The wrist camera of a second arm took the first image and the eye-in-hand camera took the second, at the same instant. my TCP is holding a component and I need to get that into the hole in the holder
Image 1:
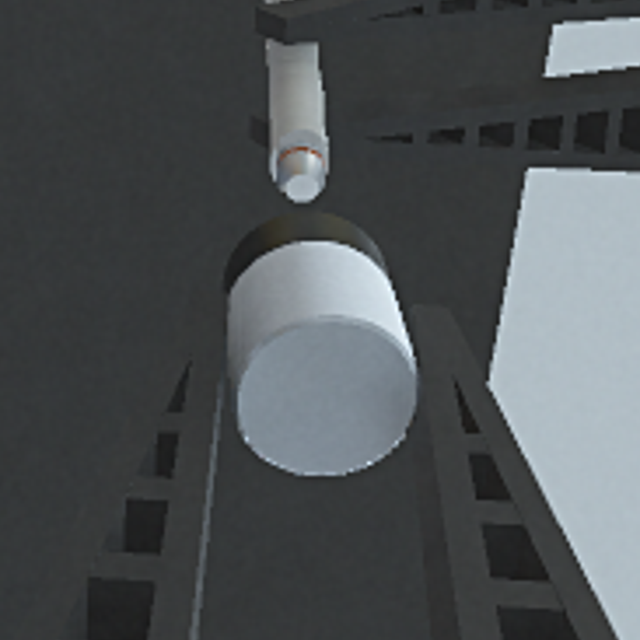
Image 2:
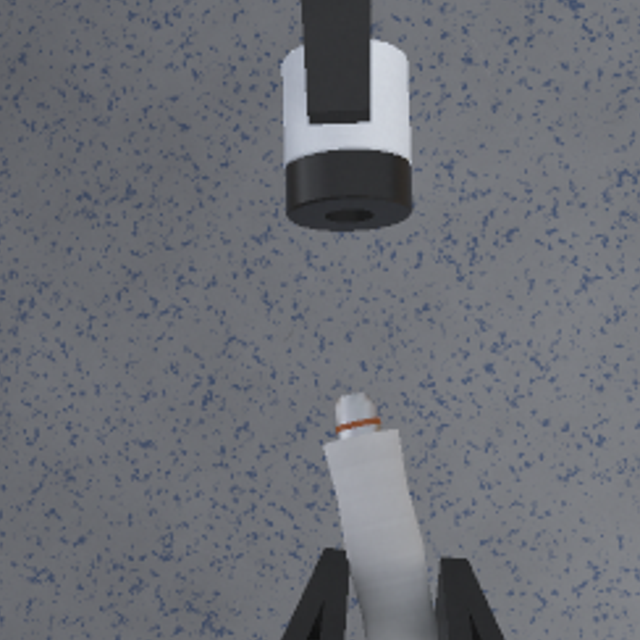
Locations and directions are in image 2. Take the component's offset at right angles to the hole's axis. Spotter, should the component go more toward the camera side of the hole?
No
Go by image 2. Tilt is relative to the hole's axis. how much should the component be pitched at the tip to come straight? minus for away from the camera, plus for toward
+2.4°
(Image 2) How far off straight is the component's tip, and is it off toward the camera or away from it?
2.4°, away from the camera
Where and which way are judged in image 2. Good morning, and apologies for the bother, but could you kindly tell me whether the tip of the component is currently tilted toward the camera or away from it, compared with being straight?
Away
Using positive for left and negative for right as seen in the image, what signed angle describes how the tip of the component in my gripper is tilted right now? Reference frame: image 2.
10.1°
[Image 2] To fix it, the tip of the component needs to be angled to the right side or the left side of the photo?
It needs to be angled to the right side.
